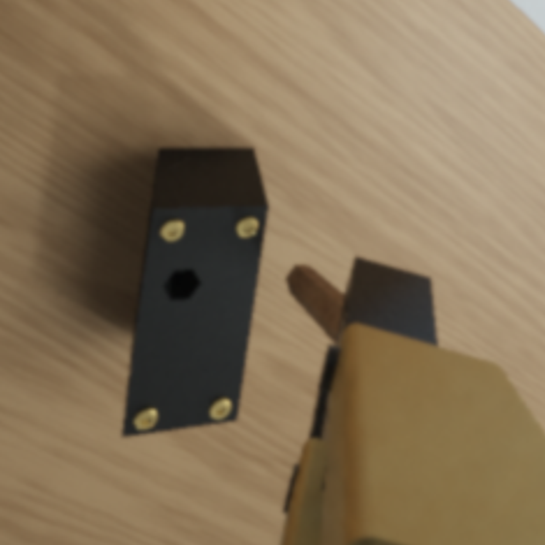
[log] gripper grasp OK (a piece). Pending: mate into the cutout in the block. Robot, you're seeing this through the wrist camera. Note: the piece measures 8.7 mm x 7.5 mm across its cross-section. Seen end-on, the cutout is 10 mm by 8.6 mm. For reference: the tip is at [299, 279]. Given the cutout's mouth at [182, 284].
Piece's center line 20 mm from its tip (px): [318, 297]
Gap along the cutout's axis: 2.6 mm
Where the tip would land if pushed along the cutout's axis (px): [298, 273]

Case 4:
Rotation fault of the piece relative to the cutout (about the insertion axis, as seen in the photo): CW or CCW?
CW

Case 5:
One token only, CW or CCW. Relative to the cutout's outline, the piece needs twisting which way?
CCW

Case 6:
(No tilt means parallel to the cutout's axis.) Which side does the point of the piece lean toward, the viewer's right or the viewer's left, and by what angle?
The viewer's left, 7°

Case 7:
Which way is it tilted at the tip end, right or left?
left

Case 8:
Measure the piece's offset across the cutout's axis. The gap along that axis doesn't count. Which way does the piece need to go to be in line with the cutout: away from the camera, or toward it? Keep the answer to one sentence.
It needs to go toward the camera.

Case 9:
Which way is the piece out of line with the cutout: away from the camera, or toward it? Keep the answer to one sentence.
It is out of line away from the camera.

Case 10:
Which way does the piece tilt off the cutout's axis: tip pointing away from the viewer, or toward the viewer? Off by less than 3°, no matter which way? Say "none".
Away

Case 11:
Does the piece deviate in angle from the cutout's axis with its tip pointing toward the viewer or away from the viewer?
Away
